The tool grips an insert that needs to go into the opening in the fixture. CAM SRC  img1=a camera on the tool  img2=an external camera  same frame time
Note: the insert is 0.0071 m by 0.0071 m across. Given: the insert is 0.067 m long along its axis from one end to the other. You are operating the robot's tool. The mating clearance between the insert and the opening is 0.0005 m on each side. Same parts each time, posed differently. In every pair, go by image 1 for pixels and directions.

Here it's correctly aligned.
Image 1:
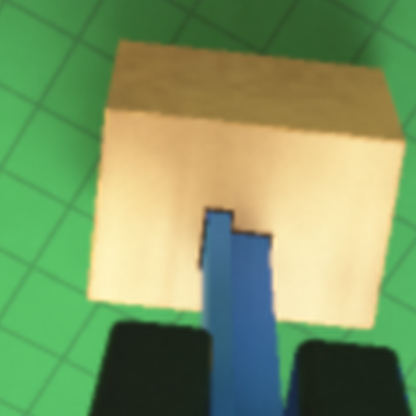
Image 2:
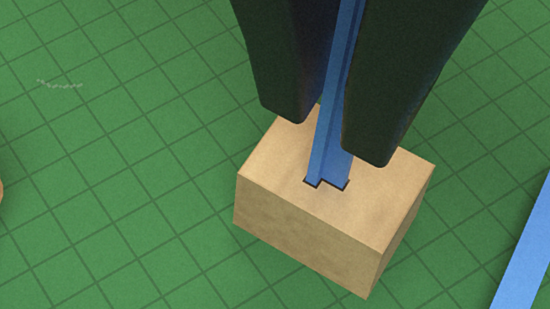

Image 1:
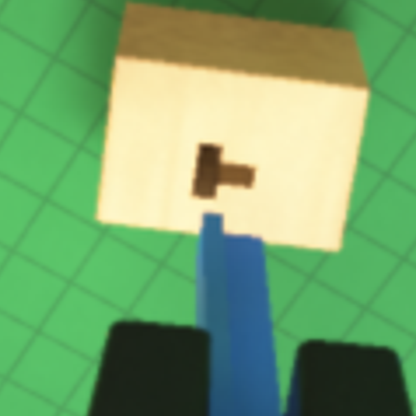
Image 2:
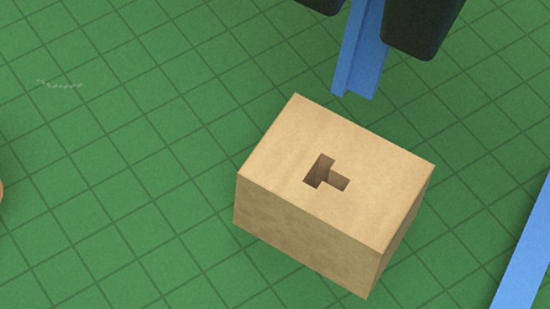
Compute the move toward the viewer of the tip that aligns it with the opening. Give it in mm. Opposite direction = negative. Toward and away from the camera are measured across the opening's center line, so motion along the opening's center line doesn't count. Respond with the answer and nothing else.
-4.2
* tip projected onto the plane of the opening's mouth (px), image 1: [228, 144]

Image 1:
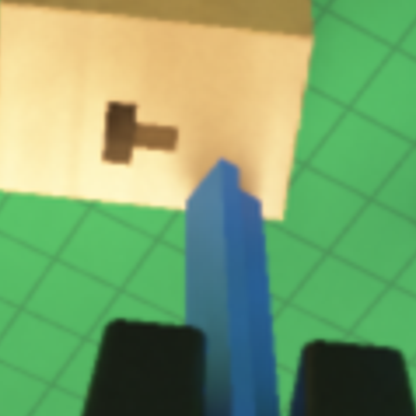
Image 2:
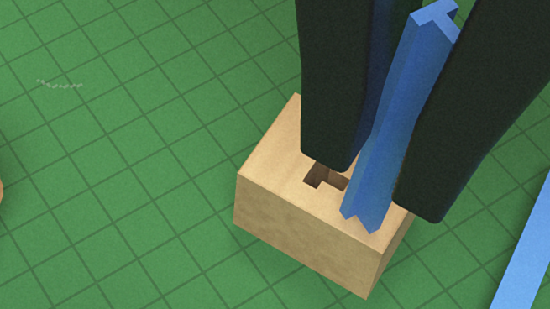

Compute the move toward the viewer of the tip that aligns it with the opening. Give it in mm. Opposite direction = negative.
5.7
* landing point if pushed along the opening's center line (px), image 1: [229, 185]

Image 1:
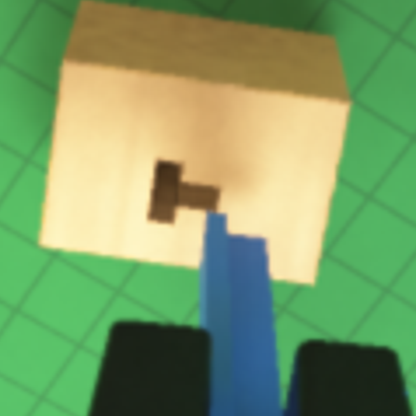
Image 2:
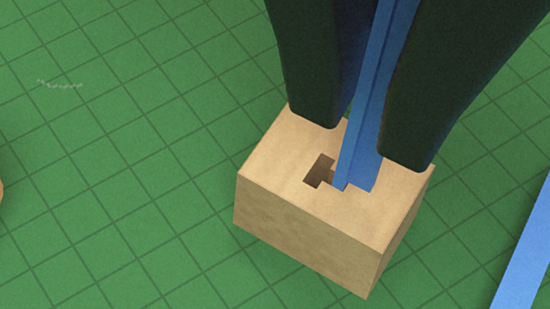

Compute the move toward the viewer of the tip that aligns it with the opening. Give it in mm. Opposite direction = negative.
2.6
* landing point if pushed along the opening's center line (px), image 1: [233, 215]

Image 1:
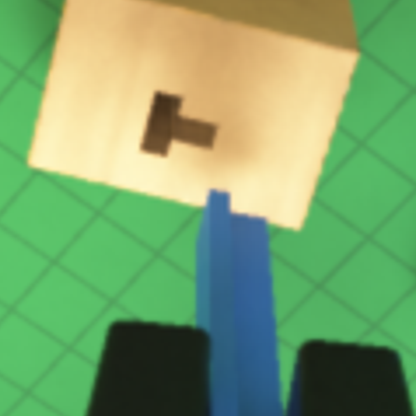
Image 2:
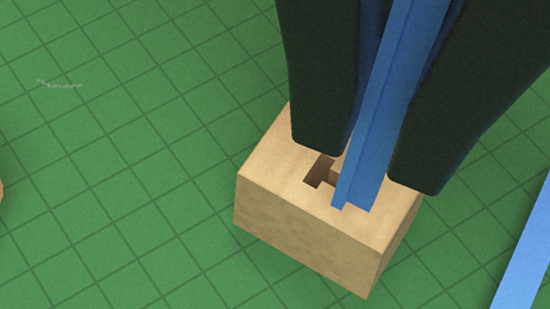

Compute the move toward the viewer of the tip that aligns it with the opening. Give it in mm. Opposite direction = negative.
7.3
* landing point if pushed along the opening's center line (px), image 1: [234, 188]

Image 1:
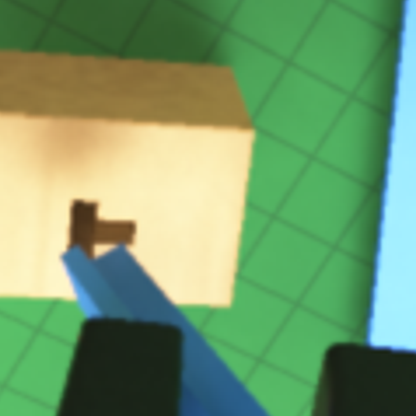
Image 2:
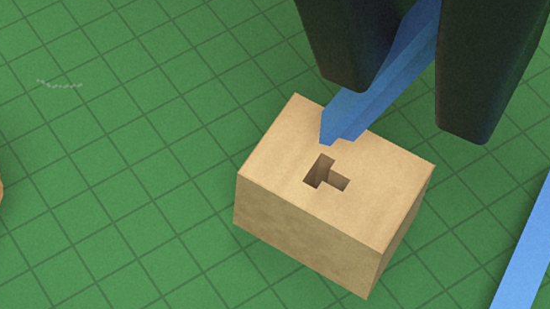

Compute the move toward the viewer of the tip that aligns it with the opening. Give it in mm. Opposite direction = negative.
-2.4
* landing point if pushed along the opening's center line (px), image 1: [94, 214]
